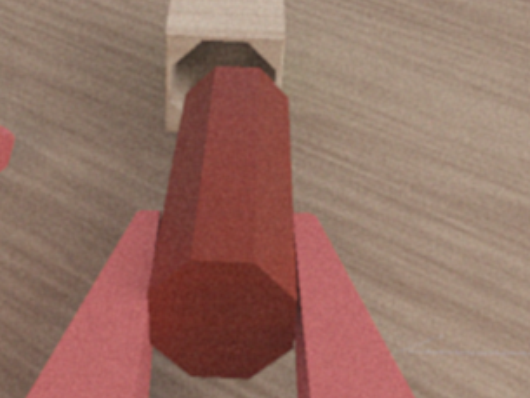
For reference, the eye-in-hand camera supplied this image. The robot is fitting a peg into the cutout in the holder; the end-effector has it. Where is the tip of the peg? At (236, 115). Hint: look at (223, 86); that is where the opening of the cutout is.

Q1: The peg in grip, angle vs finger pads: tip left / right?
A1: Right
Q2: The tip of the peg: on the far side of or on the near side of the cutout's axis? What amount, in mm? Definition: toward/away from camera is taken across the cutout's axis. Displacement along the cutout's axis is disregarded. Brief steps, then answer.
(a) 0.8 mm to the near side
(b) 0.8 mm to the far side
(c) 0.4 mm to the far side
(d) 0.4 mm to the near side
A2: Tip at (236, 115), cutout at (223, 86)
Gap along the axis ≈ 12.8 mm
Pushed straight in, it lands at (237, 84)
Its miss has a component of 3.0 px to the near side
Scale that way ≈ 3.78 px/mm
Offset = 3.0 / 3.78 = 0.8 mm
Answer: a
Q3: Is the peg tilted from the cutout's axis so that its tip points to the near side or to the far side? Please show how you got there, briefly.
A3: If it were straight, the peg would be seen about 33° from end-on
It's seen about 26° from end-on
Its back end leans 33 - 26 = 7° to the near side, so its tip points to the far side
Answer: Far side
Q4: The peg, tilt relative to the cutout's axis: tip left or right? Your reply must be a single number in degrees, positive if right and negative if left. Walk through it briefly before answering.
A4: Tip at (236, 115)
50 mm back along its center line: (227, 241)
If it were straight, that would be at (231, 270)
The difference has a component of 5.5 px left
At about 5.77 px/mm, that's 5.5 / 5.77 = 1.0 mm
Its back end leans asin(1.0 / 50) = 1° that way, so its tip points right
Answer: 1
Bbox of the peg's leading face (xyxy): [185, 66, 288, 160]
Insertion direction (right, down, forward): [0.03, -0.62, 0.78]
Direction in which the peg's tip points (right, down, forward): [0.05, -0.52, 0.85]
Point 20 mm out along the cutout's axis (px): (220, 136)
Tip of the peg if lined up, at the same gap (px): (221, 117)
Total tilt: 7°
